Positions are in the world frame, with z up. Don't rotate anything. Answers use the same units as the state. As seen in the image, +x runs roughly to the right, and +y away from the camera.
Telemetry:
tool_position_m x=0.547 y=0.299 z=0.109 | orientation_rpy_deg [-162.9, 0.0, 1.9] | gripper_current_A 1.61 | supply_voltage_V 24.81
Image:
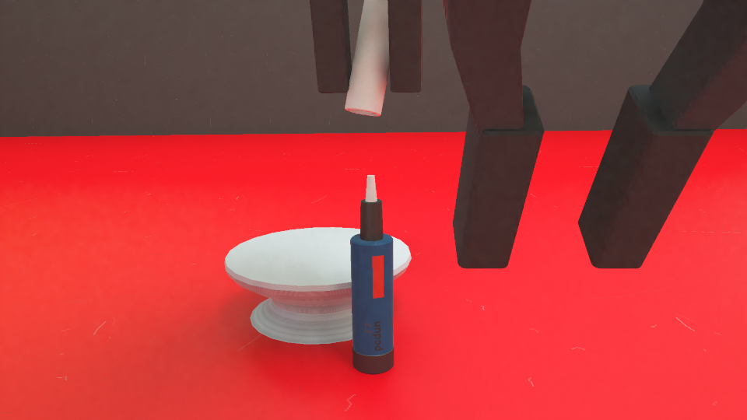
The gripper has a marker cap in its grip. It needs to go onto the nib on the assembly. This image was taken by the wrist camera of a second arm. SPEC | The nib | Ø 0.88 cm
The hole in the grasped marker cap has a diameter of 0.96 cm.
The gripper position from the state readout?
x=0.547 y=0.299 z=0.109
